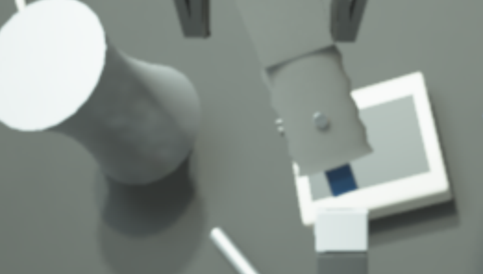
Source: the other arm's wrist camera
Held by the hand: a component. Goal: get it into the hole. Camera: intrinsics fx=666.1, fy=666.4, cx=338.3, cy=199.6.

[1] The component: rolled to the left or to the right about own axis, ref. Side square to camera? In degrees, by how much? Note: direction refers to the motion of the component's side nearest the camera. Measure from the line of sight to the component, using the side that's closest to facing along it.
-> Hard to tell from this view: probably between 9 deg left and 22 deg right. A closer look or another angle would help.

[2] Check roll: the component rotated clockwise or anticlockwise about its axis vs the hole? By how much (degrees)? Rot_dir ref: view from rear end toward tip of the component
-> Unclear from this view: probably between 17 deg clockwise and 14 deg anticlockwise. I'd look again from closer, or from another side.

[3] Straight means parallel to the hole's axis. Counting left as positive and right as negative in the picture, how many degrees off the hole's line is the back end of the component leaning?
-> 18°

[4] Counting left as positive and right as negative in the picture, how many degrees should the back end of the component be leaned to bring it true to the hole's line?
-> -18°
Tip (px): [346, 194]
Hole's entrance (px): [341, 210]
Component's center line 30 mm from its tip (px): [284, 16]
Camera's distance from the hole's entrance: 11.0 cm
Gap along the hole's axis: 0.26 cm
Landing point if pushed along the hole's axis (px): [346, 209]
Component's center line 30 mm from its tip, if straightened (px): [344, 6]
